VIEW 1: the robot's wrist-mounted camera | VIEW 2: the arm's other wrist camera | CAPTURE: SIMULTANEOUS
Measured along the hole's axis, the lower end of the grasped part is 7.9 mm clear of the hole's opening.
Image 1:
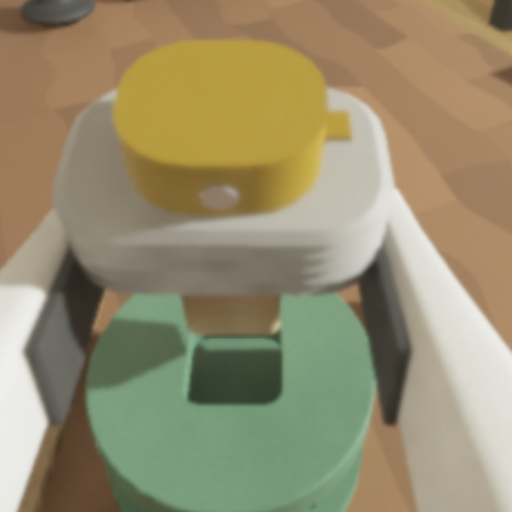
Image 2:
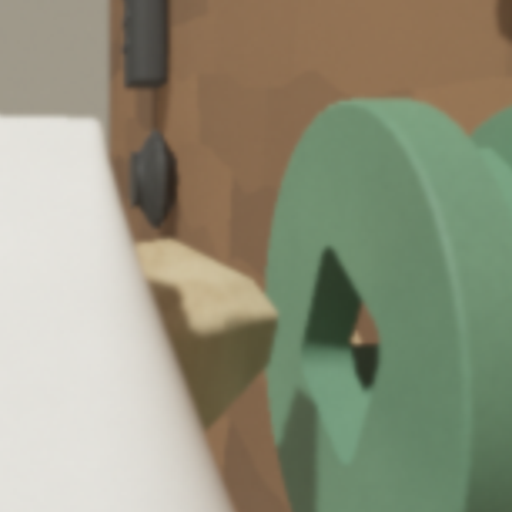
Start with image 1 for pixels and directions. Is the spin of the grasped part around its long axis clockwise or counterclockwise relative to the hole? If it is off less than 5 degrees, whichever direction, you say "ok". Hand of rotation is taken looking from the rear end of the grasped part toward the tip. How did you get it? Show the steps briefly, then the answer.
Across its tip, its midline runs from (216, 313) to (255, 313)
Matched to the hole, that would run from (216, 313) to (255, 313)
So it's rolled about 0°
Final answer: ok

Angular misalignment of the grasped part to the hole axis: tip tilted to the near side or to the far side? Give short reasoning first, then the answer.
If it were straight, the grasped part would be seen about 38° from end-on
It's seen about 26° from end-on
Its rear end leans 38 - 26 = 12° to the near side, so its tip points to the far side
Final answer: Far side

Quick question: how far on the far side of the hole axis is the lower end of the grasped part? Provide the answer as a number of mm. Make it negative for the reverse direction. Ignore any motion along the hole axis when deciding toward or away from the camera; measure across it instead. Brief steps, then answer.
Image 1: tip at (235, 313), hole at (234, 359)
Image 2: tip at (258, 322), hole at (336, 352)
Let g be the gap along the axis, d the offset away from image 1's camera, and s the offset to the right in image 1
s ≈ 0.8 mm
In image 1 it looks 9.0 mm out along the axis: 0.56 g + 0.83 d = 9.0
In image 2 it looks 8.8 mm out along the axis: 0.94 g + 0.28 d - 0.2 s = 8.8
Solving: g = 7.9 mm, d = 5.5 mm
Final answer: +5.5

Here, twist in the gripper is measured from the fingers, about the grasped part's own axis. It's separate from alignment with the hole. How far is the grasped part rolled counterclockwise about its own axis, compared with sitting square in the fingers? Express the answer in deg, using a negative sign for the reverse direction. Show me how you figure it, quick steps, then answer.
Across its tip, its midline runs from (216, 313) to (255, 313)
Square in the fingers, that would run from (216, 313) to (255, 313)
So it's rolled about 0°
Final answer: 0
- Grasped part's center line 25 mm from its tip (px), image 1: (231, 249)
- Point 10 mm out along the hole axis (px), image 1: (232, 329)
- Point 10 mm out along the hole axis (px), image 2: (252, 354)
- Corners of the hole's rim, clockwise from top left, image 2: (325, 234), (386, 341), (347, 478), (298, 361)
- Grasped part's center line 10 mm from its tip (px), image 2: (182, 334)
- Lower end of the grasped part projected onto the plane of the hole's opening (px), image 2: (322, 321)
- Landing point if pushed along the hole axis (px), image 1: (236, 336)
